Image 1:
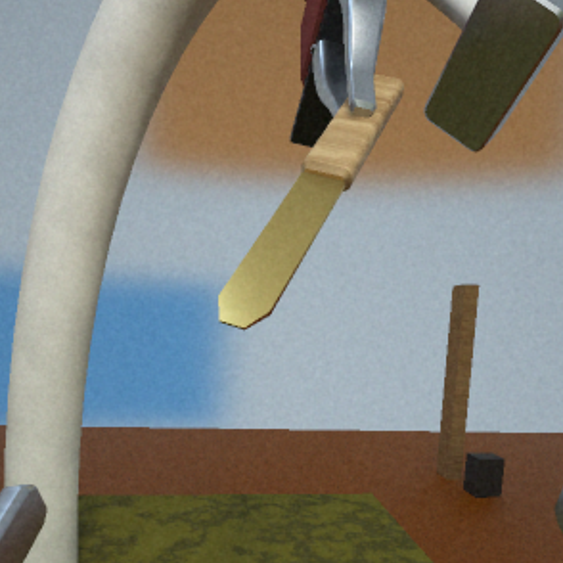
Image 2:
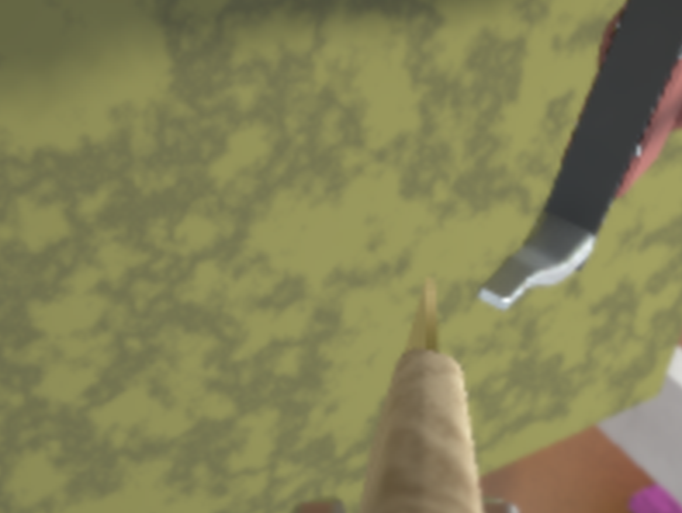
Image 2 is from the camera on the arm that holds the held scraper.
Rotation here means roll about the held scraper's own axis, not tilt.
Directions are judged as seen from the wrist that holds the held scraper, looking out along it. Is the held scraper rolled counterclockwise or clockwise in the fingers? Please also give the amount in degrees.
17° clockwise
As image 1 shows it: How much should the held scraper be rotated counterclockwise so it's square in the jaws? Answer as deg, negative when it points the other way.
-17
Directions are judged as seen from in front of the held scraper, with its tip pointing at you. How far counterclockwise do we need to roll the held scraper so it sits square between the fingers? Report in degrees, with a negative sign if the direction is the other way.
-17
